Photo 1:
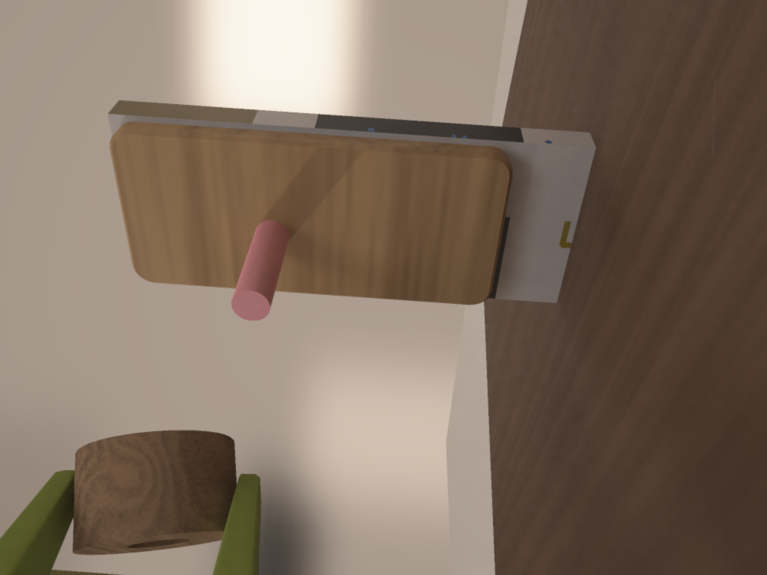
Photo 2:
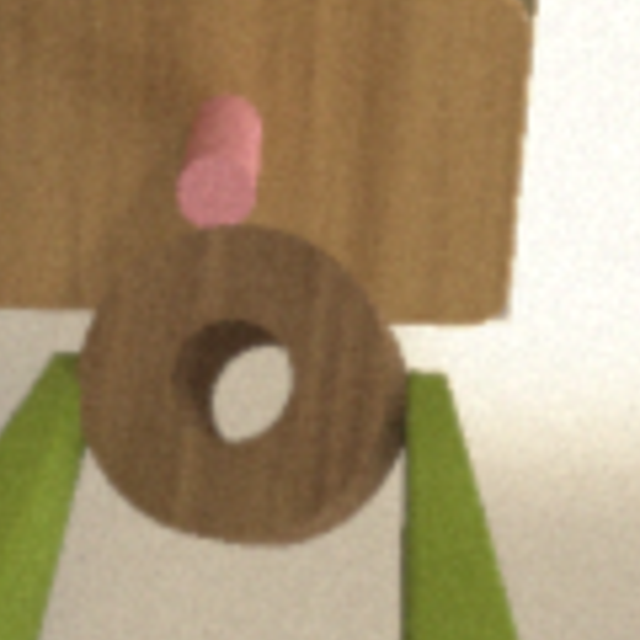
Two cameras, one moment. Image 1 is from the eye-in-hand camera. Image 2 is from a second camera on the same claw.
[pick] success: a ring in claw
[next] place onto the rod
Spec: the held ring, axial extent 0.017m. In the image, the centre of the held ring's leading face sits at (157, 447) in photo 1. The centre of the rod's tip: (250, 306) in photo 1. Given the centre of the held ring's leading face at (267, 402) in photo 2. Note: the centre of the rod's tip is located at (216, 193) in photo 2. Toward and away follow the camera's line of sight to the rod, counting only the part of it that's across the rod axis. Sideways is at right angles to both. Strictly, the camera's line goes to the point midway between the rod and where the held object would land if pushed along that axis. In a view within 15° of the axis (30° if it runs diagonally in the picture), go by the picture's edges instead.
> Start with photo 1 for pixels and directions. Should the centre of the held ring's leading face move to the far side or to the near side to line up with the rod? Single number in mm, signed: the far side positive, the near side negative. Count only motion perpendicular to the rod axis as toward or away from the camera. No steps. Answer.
3.3

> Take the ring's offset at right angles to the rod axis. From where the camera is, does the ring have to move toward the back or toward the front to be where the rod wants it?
back

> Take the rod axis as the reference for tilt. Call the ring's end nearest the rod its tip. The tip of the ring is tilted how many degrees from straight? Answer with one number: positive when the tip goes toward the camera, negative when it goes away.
+25°

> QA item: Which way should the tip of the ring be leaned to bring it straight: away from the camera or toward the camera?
The tip should be leaned 25° away from the camera.

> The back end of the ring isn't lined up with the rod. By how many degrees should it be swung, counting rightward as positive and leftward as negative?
-20°

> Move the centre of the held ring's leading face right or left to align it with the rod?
right

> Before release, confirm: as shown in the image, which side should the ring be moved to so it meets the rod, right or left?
Right
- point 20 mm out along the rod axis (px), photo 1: (233, 361)
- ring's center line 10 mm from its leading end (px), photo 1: (158, 502)
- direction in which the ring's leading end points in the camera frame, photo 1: [-0.13, -0.92, 0.38]
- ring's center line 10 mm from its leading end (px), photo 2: (247, 389)
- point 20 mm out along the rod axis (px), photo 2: (208, 243)
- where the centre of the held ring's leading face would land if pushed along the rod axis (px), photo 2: (274, 240)
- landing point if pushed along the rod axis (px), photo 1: (218, 284)

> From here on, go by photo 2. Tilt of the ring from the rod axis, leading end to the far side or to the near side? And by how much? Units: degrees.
29 degrees to the far side

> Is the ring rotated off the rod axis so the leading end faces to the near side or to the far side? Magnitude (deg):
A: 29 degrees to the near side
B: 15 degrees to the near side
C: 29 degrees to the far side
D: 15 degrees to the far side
C
